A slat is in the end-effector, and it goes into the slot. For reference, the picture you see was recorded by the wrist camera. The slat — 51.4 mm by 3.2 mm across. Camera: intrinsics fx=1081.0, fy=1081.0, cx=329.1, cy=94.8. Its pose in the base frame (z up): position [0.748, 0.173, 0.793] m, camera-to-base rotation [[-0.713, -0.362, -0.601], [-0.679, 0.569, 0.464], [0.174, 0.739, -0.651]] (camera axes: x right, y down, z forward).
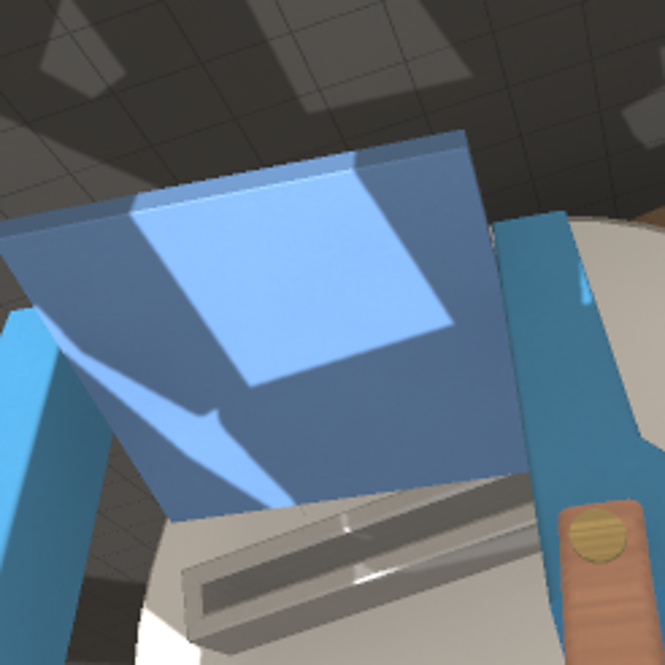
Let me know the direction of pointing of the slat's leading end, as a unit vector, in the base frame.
[-0.81, 0.53, 0.24]
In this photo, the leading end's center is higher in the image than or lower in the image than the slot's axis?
higher
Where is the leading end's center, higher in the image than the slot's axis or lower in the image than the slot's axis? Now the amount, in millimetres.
3.7 mm higher
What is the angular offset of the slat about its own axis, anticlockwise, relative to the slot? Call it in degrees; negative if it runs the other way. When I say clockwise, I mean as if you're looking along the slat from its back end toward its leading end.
-6
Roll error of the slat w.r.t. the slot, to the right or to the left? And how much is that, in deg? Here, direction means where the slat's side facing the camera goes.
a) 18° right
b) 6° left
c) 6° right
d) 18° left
b
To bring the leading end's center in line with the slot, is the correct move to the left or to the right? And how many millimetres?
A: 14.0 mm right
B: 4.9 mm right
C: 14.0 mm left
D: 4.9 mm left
D
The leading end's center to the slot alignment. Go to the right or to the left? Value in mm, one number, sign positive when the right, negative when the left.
-4.9
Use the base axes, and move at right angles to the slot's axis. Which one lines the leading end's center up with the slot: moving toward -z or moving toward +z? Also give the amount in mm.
2.7 mm +z
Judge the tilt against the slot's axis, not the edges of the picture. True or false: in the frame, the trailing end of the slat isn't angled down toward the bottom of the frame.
True
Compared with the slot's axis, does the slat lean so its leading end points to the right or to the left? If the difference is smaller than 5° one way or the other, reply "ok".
left
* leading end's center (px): (354, 487)
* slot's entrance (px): (359, 542)
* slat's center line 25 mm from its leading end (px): (302, 369)
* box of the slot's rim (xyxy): [198, 467, 535, 613]
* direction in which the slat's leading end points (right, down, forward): [0.26, 0.77, 0.58]
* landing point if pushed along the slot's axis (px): (390, 511)
